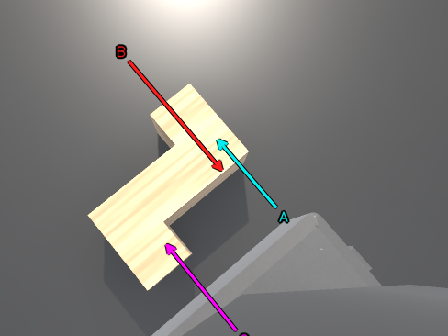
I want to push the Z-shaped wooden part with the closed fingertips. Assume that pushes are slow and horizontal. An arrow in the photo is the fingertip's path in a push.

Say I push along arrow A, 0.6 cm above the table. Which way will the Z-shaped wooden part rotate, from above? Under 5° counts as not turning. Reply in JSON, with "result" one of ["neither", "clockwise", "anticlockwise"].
{"result": "anticlockwise"}
